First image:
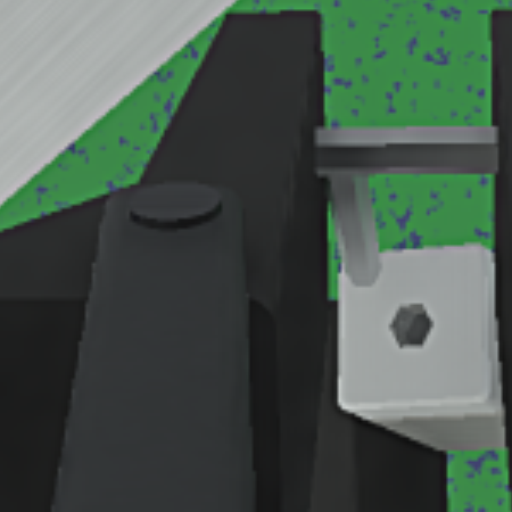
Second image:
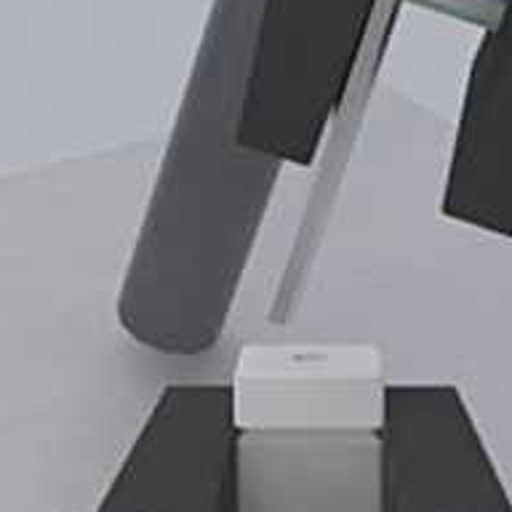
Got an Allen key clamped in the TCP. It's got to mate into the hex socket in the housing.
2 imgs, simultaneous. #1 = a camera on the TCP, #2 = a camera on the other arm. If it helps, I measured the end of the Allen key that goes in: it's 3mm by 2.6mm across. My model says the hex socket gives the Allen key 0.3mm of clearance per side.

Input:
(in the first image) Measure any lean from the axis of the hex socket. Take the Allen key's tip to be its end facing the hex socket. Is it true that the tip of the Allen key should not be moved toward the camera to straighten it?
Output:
No
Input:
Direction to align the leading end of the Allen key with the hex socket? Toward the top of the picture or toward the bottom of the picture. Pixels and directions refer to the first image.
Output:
Down
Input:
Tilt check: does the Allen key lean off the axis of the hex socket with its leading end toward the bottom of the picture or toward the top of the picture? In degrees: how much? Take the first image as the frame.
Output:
Down, 10°
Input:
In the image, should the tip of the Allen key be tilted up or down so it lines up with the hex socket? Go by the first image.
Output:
up
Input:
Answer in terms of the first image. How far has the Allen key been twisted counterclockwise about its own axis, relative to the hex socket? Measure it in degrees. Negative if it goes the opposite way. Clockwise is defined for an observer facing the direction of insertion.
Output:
1
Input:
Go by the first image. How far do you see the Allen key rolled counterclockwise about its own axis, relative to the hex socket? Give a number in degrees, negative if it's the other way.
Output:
1
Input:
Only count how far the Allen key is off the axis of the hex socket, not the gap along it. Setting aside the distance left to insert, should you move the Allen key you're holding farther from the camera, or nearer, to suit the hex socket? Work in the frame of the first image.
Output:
Nearer
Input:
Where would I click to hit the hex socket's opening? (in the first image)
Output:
(411, 325)
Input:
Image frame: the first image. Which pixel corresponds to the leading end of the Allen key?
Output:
(362, 269)
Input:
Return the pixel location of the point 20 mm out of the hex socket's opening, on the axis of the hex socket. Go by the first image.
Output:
(311, 269)
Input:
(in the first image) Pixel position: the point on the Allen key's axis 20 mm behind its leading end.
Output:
(349, 201)
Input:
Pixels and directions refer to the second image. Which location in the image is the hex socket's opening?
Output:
(310, 357)
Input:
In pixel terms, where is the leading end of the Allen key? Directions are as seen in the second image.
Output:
(275, 322)
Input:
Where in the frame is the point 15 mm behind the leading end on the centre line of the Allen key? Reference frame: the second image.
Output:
(329, 162)
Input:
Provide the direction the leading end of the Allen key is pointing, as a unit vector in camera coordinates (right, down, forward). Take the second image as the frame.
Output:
[-0.32, 0.95, 0.06]
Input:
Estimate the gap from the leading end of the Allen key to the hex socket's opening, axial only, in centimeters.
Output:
0.2 cm
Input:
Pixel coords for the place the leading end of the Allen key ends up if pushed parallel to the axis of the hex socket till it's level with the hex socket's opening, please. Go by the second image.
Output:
(275, 348)
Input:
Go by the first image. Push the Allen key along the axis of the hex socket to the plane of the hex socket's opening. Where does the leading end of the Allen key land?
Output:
(373, 276)
